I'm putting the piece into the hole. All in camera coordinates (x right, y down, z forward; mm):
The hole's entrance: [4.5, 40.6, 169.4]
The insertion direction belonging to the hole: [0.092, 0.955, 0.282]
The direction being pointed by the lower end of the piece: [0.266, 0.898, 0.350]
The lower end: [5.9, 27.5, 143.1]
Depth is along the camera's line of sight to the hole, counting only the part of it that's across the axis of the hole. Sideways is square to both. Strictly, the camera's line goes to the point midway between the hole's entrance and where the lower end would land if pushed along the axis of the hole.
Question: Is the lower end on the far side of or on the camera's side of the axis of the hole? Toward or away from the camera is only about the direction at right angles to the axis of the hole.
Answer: Camera's side
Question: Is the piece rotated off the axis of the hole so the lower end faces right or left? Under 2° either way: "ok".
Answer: Right
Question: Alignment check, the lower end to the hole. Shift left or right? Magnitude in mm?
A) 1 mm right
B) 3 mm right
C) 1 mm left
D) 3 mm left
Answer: D
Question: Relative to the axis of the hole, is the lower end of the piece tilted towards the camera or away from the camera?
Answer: Away
